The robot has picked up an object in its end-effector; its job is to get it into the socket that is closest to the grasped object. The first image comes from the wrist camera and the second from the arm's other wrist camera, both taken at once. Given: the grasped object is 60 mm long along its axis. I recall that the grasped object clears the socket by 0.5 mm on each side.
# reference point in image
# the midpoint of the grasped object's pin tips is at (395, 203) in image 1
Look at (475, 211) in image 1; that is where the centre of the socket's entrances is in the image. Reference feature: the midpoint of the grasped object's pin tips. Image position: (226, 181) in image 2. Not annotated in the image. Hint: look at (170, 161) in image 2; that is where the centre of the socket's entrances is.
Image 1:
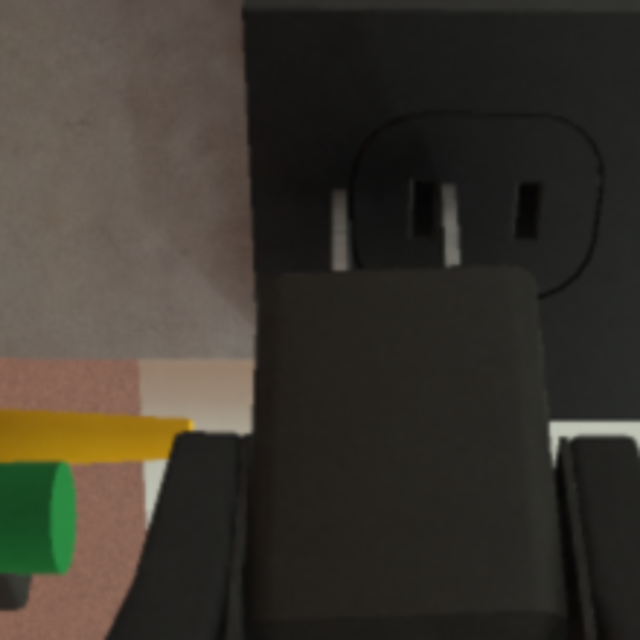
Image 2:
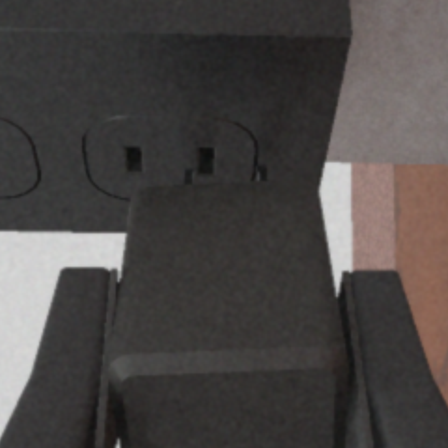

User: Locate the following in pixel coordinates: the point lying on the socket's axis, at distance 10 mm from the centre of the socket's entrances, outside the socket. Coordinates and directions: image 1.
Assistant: (481, 248)

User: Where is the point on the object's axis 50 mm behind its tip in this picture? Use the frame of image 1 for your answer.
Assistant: (405, 583)

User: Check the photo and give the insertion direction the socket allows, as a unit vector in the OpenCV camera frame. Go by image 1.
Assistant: [-0.01, -0.61, 0.79]

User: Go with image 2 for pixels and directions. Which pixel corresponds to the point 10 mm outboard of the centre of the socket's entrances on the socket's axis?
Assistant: (169, 208)

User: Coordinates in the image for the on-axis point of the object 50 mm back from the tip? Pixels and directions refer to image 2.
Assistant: (229, 372)

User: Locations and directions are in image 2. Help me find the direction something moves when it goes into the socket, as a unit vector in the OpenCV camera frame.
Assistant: [0.01, -0.88, 0.47]

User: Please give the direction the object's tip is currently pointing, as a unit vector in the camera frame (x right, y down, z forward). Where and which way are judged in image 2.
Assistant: [0.01, -0.63, 0.78]

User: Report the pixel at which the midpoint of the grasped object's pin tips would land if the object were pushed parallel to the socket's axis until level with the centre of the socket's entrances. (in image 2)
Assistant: (226, 170)

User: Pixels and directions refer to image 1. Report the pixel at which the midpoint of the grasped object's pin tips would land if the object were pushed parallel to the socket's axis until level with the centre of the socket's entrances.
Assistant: (394, 194)

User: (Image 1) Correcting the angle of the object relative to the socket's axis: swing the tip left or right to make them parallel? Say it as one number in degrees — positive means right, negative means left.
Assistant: -3.3

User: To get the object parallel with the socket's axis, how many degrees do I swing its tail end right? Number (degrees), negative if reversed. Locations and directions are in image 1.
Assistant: 3.3

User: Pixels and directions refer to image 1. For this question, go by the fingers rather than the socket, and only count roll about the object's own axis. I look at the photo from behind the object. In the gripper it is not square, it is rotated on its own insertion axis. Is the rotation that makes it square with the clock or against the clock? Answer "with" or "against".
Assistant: with

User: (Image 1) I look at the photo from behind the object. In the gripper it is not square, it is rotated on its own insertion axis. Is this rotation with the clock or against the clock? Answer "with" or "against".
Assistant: against

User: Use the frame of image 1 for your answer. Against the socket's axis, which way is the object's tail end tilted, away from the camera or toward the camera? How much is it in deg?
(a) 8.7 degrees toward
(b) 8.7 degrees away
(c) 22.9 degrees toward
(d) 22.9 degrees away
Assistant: d

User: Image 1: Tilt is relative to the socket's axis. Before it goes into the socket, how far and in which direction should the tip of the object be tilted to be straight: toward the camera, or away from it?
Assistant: 22.9° away from the camera

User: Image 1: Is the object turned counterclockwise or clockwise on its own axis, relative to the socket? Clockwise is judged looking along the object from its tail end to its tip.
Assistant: Counterclockwise

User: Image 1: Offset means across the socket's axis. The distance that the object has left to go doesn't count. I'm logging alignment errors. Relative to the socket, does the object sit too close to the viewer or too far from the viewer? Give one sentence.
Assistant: It sits too close to the viewer.

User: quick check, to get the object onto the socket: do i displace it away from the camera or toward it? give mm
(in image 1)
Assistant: away from the camera, 3.6 mm

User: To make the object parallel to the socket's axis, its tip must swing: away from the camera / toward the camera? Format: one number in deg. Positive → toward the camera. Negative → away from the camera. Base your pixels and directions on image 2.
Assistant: 23.2

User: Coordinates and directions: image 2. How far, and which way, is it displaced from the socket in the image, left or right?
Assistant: 9.9 mm right

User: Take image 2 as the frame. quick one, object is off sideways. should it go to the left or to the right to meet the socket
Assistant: to the left
